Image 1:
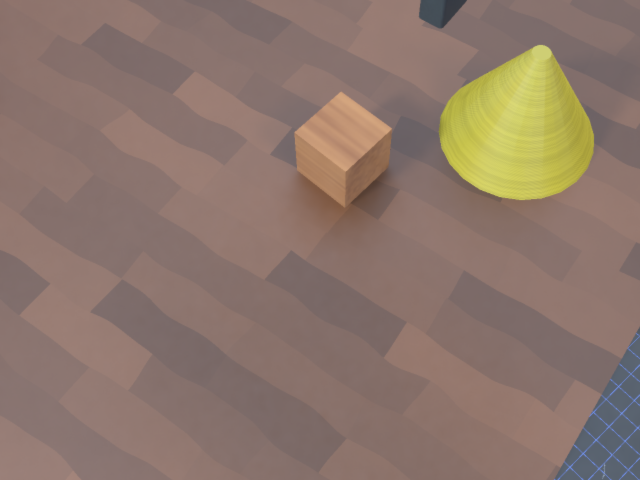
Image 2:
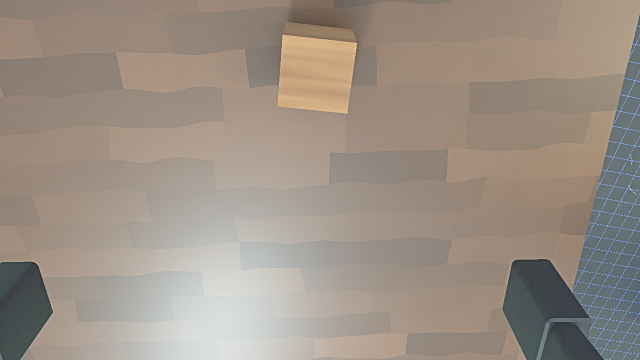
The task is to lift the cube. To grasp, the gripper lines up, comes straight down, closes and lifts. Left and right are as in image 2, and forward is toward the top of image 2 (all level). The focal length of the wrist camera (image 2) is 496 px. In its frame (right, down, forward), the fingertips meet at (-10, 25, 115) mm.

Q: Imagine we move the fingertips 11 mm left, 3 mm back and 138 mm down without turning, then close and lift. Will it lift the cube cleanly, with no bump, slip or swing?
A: No

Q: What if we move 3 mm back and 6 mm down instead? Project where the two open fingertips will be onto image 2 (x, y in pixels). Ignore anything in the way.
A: (61, 280) and (495, 278)

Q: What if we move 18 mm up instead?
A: (1, 348) and (537, 345)

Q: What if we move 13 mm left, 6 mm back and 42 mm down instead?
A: (76, 215) and (417, 213)

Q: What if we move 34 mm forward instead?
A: (3, 150) and (535, 148)

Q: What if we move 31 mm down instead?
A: (99, 218) and (470, 217)

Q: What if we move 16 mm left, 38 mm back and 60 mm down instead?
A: (107, 264) and (391, 262)
